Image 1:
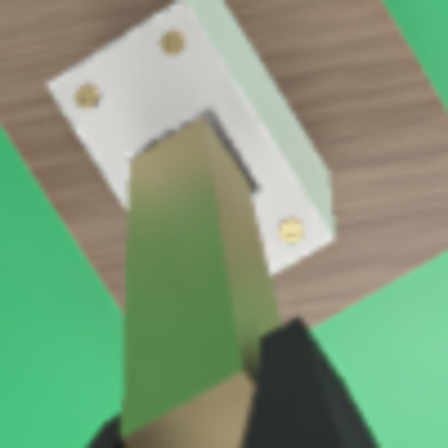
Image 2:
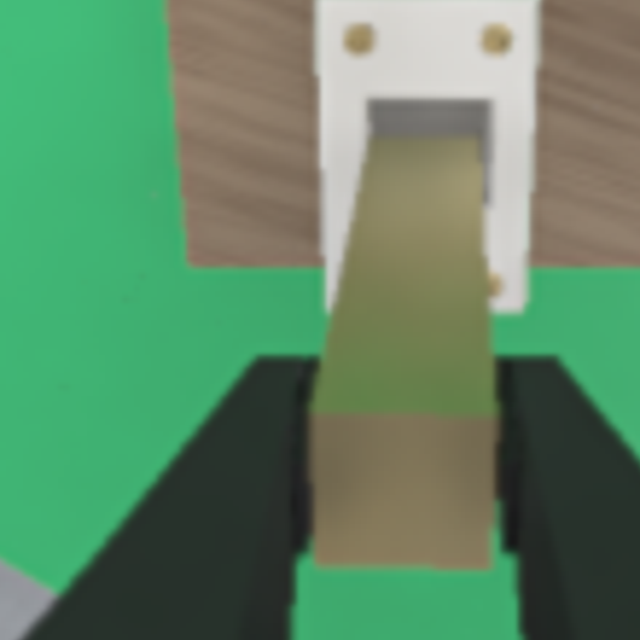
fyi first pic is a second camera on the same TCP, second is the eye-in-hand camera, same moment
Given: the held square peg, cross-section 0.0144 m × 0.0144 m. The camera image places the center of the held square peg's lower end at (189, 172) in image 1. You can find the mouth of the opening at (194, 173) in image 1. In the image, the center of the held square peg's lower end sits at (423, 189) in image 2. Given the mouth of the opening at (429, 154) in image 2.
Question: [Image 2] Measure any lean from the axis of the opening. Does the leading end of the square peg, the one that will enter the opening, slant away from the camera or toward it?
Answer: away
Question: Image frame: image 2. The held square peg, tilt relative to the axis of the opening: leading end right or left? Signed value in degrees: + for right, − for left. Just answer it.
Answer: 1.5
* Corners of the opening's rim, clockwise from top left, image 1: (128, 157), (209, 108), (259, 189), (179, 236)
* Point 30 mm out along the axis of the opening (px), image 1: (172, 217)
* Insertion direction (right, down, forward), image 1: [0.08, -0.18, 0.98]
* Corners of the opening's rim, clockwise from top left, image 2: (367, 100), (492, 100), (489, 206), (369, 206)
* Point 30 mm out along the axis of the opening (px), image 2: (433, 281)
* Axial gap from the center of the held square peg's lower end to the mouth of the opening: 6.8 mm
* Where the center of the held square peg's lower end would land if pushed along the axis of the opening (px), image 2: (422, 163)
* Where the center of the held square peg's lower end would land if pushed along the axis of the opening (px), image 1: (194, 164)
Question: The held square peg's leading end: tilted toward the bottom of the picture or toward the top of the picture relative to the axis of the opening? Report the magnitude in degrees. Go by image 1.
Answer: Up, 9.6°
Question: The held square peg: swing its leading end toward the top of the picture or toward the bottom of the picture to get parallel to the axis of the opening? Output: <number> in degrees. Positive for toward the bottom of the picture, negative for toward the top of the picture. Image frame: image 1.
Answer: 9.6
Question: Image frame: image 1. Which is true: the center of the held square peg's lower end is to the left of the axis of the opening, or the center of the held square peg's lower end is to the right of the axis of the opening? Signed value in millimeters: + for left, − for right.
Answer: 0.0
